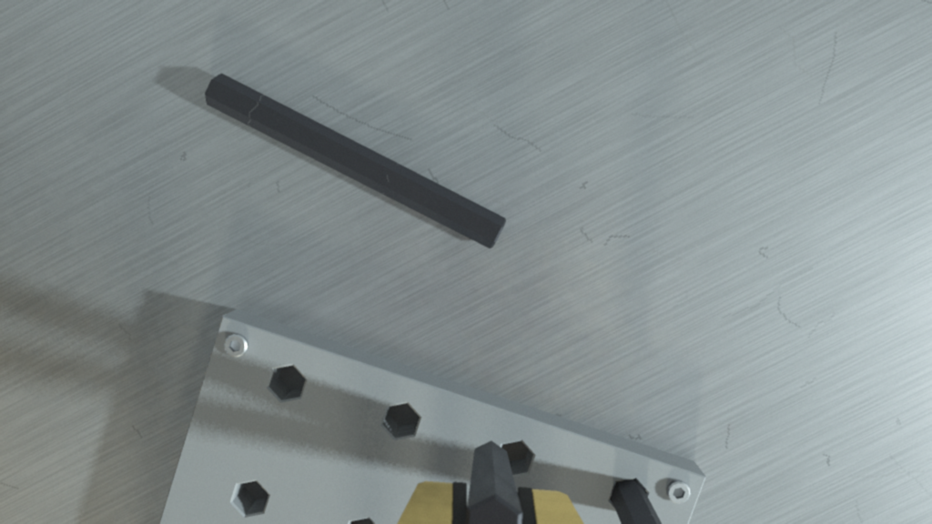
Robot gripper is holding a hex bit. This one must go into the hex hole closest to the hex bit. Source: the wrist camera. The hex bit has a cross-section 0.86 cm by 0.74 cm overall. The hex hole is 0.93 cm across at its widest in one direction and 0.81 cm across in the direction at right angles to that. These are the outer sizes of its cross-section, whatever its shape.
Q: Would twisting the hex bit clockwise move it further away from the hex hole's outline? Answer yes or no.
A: No
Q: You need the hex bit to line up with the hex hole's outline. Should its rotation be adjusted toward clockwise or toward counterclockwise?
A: It should be adjusted toward clockwise.
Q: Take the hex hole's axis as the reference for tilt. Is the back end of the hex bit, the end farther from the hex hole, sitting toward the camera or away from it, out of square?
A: Toward the camera
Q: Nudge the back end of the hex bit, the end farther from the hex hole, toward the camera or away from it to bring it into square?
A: Away from it
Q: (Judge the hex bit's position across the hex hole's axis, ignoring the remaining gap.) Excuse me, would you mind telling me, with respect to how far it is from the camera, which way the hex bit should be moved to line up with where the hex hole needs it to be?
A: Farther from the camera
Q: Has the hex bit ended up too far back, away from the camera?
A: No
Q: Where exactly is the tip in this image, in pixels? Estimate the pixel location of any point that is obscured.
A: [489, 459]
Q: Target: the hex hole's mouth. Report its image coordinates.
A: [514, 458]
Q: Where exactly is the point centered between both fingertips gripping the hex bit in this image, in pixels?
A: [490, 498]
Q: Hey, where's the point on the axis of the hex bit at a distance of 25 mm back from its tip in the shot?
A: [490, 473]
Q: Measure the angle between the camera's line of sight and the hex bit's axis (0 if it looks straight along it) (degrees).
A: 6°
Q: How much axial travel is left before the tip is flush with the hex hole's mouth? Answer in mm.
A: 11.0 mm
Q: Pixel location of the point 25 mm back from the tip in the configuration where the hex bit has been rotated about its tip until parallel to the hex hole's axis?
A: [490, 501]
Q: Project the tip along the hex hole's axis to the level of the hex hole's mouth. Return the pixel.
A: [489, 443]
